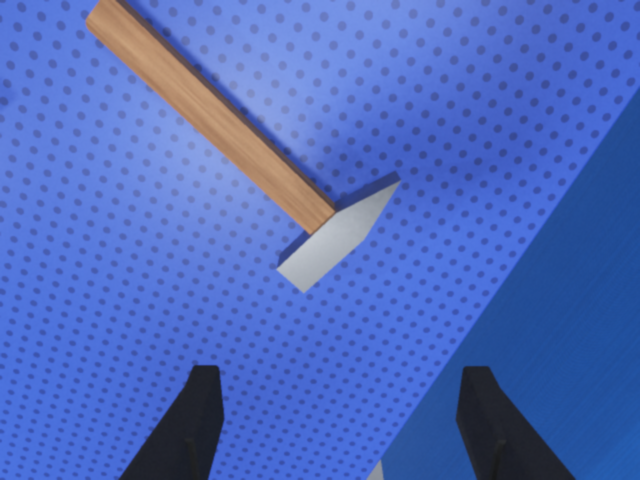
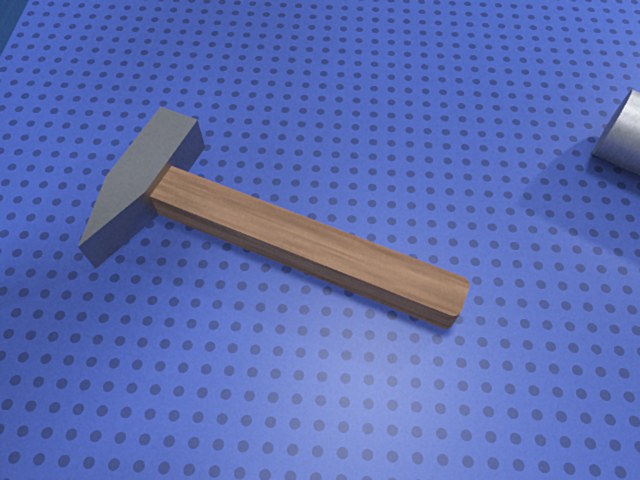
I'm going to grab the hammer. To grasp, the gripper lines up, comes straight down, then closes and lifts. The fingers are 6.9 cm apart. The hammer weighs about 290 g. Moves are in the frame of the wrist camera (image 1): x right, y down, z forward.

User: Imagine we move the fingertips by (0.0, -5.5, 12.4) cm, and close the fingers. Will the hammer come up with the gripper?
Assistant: Yes

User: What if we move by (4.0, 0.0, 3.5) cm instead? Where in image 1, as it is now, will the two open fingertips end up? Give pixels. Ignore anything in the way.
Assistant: (351, 361) and (539, 362)

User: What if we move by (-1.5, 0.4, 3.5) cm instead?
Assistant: (203, 372) and (389, 373)
